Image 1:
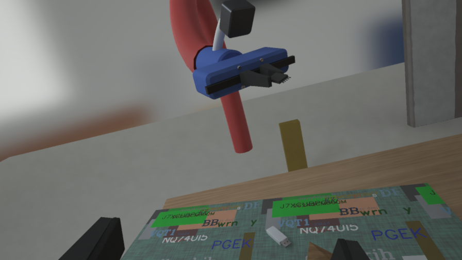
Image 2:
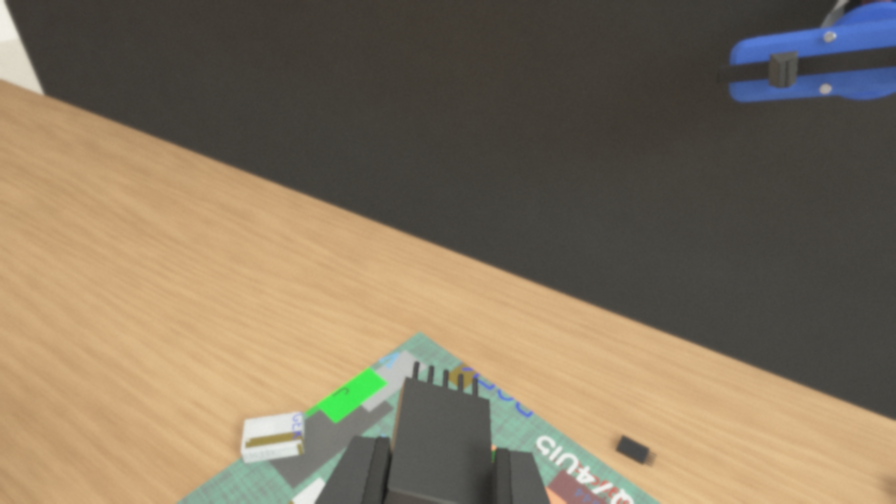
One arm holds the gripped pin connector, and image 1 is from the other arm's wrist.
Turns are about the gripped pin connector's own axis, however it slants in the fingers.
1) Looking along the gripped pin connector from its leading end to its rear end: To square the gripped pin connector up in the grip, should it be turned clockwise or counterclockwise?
Clockwise
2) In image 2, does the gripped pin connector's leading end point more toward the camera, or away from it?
Away
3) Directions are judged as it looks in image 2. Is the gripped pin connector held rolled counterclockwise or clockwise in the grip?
Clockwise
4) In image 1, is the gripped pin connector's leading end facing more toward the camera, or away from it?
Toward
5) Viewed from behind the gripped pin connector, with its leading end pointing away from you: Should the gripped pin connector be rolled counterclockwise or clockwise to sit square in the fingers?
Counterclockwise
